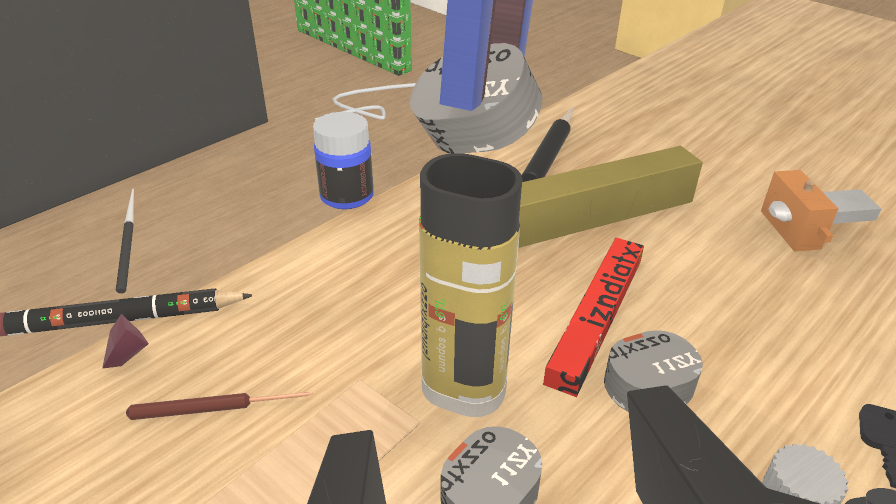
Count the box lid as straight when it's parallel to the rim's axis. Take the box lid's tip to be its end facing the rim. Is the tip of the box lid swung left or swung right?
It's swung right.
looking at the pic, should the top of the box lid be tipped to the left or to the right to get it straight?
right
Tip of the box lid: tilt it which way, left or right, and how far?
26° to the left
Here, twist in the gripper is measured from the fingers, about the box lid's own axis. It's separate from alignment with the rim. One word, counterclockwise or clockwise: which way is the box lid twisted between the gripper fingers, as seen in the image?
clockwise
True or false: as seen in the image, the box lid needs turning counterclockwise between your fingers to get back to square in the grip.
True
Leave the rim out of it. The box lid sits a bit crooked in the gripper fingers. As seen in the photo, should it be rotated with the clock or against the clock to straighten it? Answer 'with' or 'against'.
against
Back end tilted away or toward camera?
toward
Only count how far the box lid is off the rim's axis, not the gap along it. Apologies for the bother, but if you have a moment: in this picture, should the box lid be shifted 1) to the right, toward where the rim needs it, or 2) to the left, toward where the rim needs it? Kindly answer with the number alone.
2
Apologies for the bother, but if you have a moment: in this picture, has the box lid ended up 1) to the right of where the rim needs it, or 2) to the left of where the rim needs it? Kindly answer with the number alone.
1
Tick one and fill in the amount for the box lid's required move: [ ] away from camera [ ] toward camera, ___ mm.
Toward camera, 4.9 mm
